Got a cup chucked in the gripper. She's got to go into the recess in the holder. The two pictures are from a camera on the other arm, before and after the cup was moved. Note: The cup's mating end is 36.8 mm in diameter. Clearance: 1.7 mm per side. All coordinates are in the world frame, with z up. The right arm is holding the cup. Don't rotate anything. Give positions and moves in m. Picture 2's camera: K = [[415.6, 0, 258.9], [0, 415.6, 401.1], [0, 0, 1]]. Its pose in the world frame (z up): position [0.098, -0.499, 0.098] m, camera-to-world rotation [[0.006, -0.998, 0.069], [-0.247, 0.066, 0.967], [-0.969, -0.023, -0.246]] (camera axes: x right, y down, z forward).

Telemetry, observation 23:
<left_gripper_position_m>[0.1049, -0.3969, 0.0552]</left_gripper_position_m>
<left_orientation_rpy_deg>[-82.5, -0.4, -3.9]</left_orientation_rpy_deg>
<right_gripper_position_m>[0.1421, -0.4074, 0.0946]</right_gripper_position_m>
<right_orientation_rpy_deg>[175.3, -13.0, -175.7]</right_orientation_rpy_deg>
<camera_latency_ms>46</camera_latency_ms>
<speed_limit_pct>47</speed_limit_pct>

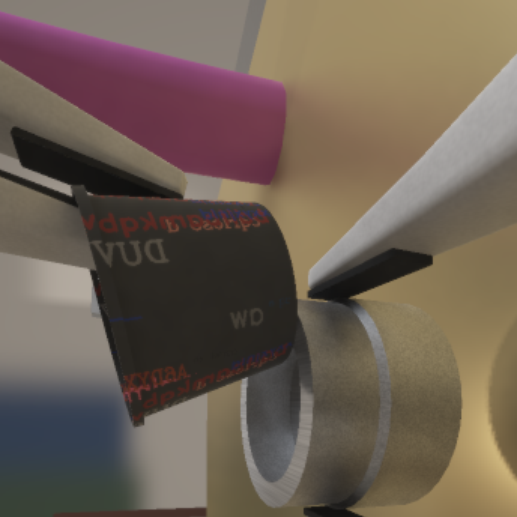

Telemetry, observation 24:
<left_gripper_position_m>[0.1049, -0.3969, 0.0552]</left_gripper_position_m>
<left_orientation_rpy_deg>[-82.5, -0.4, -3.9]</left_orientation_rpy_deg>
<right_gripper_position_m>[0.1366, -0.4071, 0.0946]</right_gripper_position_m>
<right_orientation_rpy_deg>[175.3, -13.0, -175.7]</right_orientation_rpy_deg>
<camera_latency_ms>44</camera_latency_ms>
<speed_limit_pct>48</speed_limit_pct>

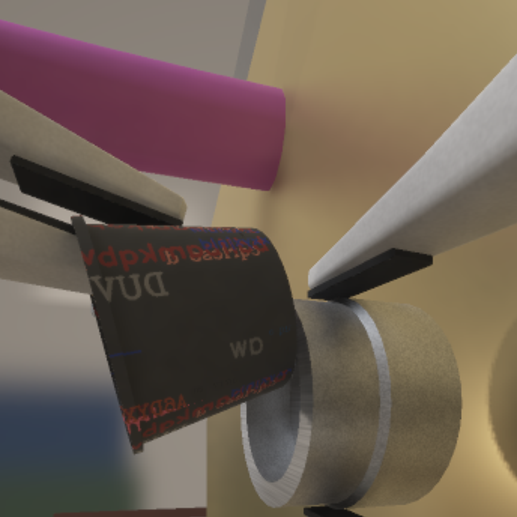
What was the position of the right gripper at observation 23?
[0.1421, -0.4074, 0.0946]
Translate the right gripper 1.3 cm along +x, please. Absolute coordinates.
[0.1496, -0.4071, 0.0946]
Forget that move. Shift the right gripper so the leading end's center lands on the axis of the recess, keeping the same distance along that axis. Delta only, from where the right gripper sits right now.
[-0.0206, 0.0085, 0.0003]
